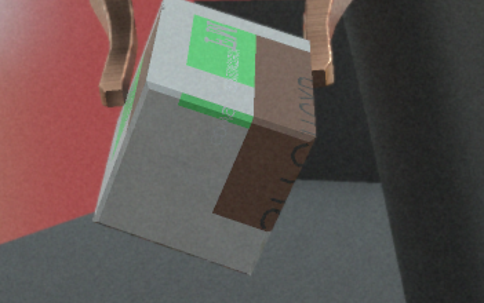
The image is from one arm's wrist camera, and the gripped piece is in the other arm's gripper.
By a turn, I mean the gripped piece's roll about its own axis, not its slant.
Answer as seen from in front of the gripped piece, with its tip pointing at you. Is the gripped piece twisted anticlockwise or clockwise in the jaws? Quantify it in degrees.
Clockwise, 27°

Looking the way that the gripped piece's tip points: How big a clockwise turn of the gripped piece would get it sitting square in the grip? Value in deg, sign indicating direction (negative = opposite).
27

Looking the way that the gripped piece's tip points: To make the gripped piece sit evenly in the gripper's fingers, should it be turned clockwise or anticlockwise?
Clockwise

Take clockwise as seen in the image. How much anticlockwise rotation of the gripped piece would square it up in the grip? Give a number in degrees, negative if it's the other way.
27
